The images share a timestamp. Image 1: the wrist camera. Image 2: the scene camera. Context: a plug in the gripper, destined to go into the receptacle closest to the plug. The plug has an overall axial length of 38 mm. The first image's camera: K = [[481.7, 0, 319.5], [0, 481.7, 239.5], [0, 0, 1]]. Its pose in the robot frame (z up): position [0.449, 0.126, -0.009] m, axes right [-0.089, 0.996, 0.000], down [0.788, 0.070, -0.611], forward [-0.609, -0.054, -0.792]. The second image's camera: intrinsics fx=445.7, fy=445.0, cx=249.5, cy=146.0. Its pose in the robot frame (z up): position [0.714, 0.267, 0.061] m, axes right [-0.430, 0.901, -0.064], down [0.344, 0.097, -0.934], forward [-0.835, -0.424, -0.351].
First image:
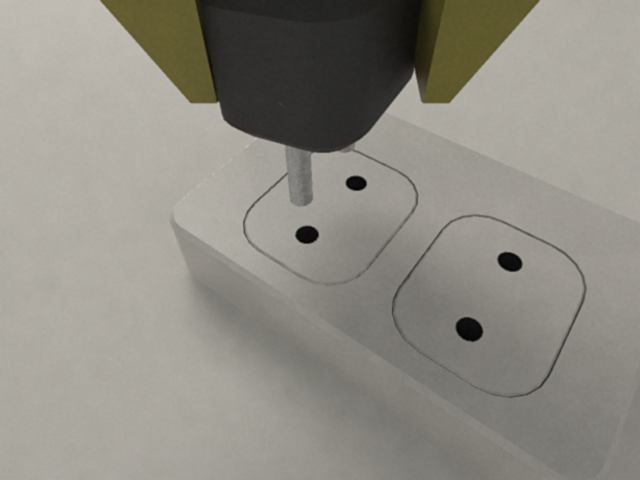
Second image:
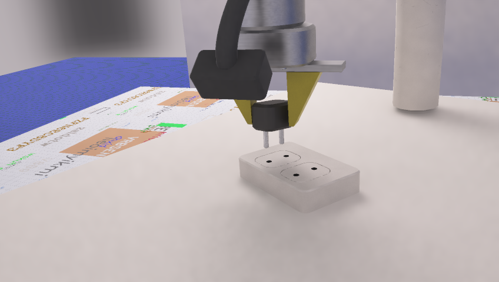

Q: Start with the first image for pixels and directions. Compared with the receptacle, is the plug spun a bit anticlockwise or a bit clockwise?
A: anticlockwise
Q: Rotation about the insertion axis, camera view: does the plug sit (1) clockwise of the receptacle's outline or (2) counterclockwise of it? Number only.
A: 2
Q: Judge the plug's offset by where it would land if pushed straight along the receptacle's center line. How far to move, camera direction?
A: 2 mm away from the camera.
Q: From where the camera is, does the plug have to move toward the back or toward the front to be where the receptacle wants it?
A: back
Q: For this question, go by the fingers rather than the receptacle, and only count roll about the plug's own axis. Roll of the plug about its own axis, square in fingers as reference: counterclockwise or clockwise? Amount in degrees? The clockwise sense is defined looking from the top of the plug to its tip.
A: 27.2° clockwise
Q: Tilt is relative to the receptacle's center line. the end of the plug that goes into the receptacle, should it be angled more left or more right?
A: left
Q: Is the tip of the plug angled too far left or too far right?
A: Too far right
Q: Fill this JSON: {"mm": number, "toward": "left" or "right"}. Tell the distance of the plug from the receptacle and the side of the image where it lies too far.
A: {"mm": 2, "toward": "left"}
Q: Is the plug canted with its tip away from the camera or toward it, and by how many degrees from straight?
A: Tip toward the camera, 7.6°
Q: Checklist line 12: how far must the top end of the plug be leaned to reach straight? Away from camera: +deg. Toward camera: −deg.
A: -7.6°
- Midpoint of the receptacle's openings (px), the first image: (332, 207)
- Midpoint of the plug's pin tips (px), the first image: (324, 172)
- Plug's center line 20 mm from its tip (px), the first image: (321, 78)
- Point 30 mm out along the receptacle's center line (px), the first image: (336, 93)
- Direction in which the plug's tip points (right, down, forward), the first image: [0.03, 0.71, 0.70]
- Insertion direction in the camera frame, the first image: [0.00, 0.61, 0.79]
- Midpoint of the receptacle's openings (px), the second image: (277, 158)
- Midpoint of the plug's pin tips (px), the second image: (274, 145)
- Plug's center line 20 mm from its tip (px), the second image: (273, 123)
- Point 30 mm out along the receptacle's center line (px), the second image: (276, 126)
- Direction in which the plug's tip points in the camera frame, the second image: [0.05, 0.97, 0.22]
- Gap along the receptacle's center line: 13 mm
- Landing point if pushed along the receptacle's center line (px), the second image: (274, 159)
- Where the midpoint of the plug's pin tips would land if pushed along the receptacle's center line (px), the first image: (324, 215)
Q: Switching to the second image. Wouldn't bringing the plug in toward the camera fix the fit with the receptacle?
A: No
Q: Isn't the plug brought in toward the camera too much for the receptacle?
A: Yes
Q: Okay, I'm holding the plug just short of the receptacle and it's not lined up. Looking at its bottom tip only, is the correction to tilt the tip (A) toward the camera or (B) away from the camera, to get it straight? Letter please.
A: B
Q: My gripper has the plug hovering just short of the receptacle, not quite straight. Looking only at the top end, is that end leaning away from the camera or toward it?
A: Away from the camera.
